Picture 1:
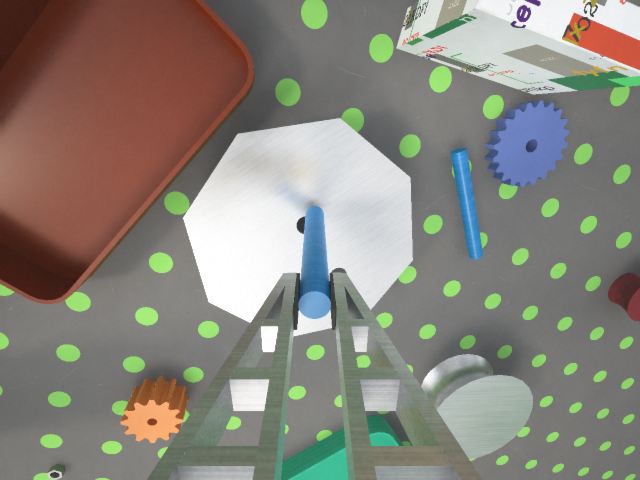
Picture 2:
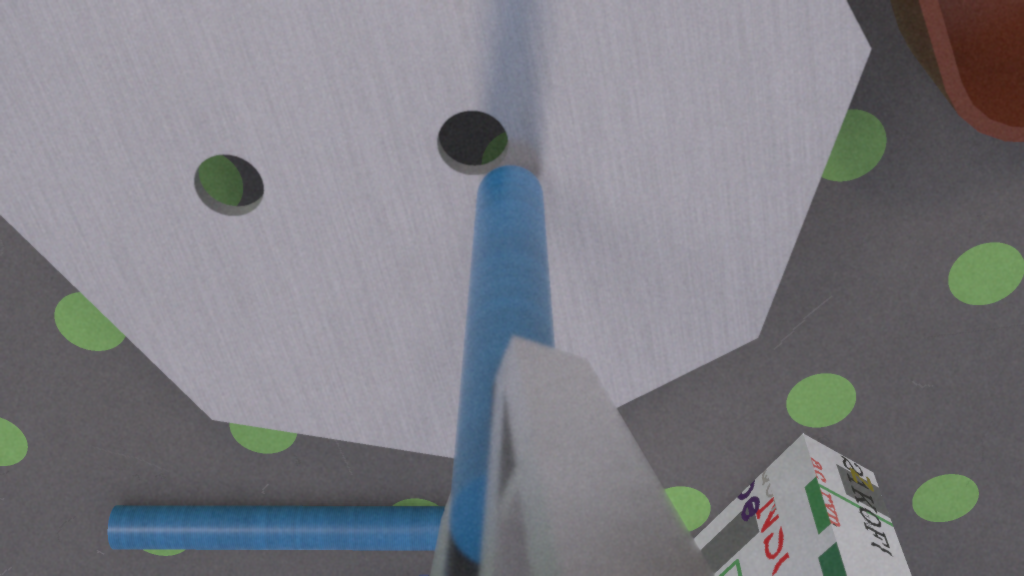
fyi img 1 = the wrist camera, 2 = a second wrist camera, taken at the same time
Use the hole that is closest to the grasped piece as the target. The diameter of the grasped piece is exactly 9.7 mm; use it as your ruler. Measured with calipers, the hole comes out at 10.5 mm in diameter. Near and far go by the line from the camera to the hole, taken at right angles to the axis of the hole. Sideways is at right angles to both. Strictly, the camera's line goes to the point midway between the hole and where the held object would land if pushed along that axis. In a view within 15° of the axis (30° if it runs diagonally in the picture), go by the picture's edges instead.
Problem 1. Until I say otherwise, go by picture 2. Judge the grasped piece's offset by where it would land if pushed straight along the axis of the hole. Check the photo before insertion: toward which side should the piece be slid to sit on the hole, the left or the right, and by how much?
The left, 5.9 mm
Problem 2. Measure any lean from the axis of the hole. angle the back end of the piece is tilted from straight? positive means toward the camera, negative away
+10°
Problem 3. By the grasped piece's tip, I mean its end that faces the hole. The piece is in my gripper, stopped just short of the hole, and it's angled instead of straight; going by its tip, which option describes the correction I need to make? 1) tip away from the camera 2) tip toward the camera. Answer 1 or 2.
2
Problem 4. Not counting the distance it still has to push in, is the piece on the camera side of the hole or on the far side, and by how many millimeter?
On the far side, 5.9 mm.
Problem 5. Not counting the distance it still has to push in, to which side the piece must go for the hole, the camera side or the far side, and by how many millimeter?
To the camera side, 5.9 mm.
